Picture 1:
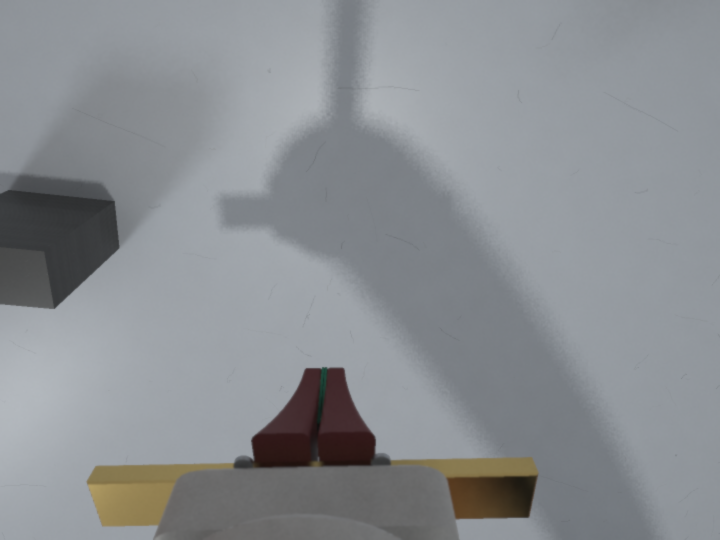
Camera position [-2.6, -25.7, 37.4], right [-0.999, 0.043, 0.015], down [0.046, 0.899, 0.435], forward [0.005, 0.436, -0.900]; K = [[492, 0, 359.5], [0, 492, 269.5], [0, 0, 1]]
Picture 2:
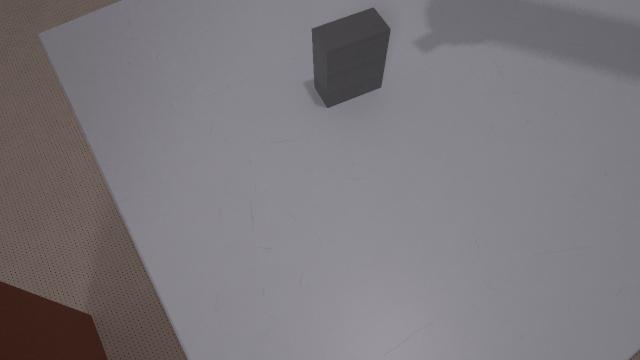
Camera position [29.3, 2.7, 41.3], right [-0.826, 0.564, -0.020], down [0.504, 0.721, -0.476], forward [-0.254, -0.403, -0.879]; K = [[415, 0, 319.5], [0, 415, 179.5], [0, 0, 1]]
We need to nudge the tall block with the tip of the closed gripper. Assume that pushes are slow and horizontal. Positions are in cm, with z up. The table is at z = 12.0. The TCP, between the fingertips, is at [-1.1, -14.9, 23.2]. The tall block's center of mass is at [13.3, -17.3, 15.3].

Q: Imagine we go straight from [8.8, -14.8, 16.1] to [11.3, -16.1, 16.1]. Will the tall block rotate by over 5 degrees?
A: No.
